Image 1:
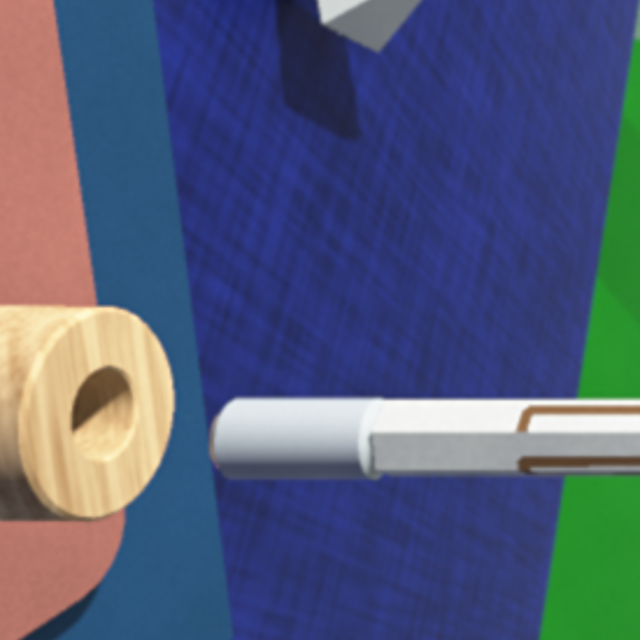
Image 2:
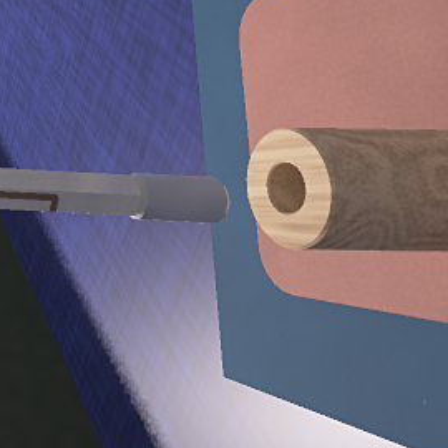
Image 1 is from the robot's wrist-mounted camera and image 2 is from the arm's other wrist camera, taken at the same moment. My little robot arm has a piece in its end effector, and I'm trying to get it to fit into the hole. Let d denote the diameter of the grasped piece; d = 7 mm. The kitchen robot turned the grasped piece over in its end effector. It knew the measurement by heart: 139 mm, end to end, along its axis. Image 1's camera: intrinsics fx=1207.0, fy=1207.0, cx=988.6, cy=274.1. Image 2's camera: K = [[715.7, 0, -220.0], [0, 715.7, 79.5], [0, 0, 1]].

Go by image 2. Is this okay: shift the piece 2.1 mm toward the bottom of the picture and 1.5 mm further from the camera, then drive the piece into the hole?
Not yet. That move goes the wrong way. Tilt the piece's rear end 2 degrees toward the bottom of the picture, pivoting on its leading end. Move the piece 2.1 mm toward the top of the picture and 1.5 mm further from the camera. Then guide it straight in.
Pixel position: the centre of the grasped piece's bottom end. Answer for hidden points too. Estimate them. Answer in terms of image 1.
(225, 439)
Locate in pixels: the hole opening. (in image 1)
(106, 413)
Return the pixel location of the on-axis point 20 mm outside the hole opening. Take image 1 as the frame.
(334, 416)
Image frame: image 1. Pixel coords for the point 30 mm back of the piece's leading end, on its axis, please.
(576, 438)
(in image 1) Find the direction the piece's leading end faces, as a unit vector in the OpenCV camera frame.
[-1.00, -0.01, -0.06]
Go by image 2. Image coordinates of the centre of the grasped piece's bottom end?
(219, 200)
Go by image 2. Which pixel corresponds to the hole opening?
(285, 187)
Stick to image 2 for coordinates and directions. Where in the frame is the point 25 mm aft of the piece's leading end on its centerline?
(56, 191)
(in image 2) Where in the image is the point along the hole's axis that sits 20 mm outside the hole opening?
(158, 185)
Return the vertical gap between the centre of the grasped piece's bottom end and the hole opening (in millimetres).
11.5 mm
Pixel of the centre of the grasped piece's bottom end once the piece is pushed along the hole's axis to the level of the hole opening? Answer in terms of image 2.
(293, 201)
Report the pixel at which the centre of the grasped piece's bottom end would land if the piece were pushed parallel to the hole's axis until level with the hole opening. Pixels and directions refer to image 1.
(91, 437)
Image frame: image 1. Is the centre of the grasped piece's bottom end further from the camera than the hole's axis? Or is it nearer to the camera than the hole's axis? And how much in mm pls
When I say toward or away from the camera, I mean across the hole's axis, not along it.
Nearer, 1.5 mm
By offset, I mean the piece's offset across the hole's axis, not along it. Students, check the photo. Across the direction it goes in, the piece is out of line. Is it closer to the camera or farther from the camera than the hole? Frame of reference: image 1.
Closer
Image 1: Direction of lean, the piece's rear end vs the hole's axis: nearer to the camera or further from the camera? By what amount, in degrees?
Further, 2 degrees
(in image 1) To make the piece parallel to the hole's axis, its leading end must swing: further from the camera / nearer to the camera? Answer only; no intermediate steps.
Further
